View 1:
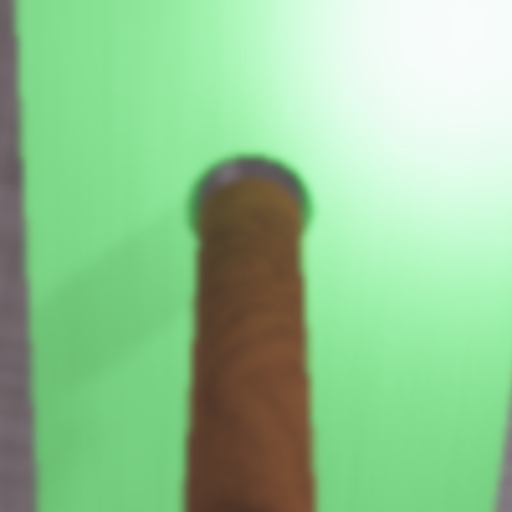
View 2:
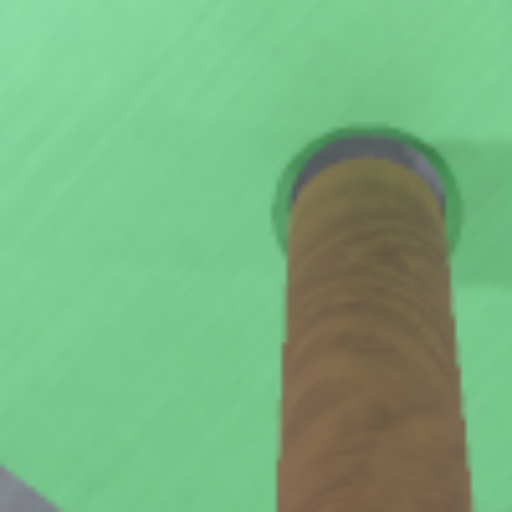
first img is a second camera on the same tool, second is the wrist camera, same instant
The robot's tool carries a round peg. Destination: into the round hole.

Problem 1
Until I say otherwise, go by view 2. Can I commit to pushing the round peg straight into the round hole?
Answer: Yes. It's lined up and straight, so slide it straight in.
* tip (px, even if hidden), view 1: [250, 221]
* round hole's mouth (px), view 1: [249, 210]
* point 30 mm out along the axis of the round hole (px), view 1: [251, 352]
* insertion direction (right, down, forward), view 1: [-0.01, -0.54, 0.84]
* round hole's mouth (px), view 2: [367, 214]
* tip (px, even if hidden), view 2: [366, 227]
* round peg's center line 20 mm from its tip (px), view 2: [369, 332]
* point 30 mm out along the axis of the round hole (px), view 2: [369, 373]
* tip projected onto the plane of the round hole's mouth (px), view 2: [366, 214]
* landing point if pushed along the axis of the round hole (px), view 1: [250, 209]
